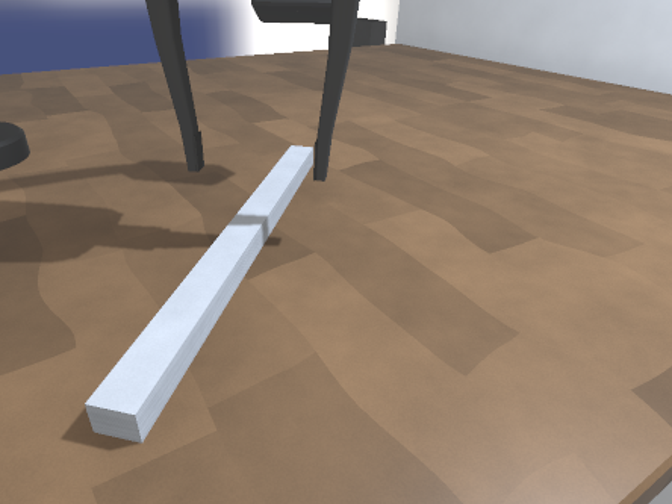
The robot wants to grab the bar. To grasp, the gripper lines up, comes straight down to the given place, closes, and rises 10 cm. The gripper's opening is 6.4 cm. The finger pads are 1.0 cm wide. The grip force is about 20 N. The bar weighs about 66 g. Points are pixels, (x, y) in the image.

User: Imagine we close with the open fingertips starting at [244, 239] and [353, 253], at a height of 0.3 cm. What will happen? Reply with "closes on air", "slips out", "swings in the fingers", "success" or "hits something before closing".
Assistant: hits something before closing
